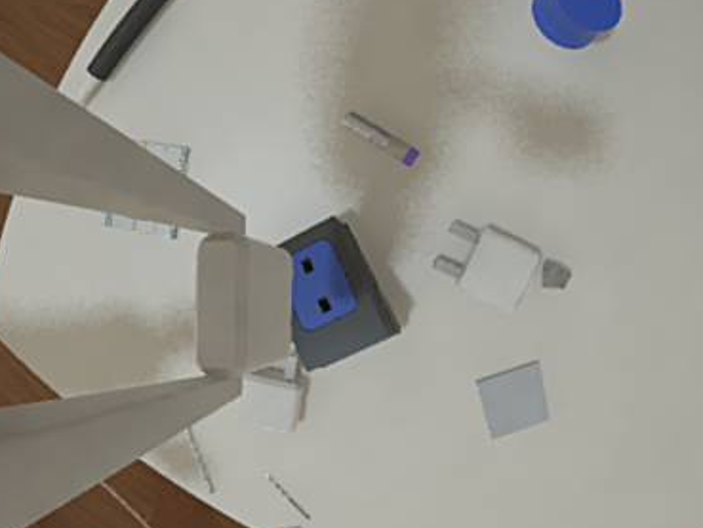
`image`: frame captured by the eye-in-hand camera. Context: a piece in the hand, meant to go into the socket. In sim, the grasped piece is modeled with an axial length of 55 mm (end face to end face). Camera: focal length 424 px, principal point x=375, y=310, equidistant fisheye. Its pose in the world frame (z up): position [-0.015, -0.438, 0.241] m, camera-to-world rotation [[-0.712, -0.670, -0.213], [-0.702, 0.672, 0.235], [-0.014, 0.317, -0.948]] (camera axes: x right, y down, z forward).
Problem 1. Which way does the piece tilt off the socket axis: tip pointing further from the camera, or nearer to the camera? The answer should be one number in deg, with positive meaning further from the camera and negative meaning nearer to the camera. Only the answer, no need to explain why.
0.0

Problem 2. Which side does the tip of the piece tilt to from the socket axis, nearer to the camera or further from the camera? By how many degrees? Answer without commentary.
0.0°

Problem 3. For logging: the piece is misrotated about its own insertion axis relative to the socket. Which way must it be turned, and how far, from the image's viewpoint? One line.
counterclockwise 26.2 degrees

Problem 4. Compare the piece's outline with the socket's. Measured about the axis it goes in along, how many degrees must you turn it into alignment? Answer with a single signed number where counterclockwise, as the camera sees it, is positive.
+26.2 degrees

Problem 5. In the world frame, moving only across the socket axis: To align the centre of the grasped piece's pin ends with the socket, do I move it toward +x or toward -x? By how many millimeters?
10.4 mm +x

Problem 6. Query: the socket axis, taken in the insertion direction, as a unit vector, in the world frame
[-0.33, 0.11, -0.94]

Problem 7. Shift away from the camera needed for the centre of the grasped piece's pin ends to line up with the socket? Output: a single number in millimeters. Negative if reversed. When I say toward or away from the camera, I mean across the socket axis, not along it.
5.6

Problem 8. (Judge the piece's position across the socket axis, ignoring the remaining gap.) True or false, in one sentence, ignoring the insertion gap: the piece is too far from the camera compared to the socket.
False, it is not too far from the camera.

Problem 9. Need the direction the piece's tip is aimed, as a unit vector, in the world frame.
[-0.33, 0.11, -0.94]

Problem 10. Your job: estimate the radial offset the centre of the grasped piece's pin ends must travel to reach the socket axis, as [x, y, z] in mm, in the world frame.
[10.4, -4.1, -4.1]

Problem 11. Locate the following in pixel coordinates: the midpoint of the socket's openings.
x=315, y=285

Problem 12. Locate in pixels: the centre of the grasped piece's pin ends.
x=288, y=306

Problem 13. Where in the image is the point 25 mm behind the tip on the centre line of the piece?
x=261, y=305

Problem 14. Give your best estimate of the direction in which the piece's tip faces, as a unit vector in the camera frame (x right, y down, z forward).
[0.17, 0.00, 0.99]

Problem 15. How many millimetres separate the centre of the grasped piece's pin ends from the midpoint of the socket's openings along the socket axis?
Hard to tell from this far: about 41 to 63 mm. A closer look would settle it.

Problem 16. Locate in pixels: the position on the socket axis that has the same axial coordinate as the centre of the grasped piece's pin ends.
x=278, y=278

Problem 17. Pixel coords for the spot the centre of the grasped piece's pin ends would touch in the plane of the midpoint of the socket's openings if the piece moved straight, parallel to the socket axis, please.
x=324, y=306
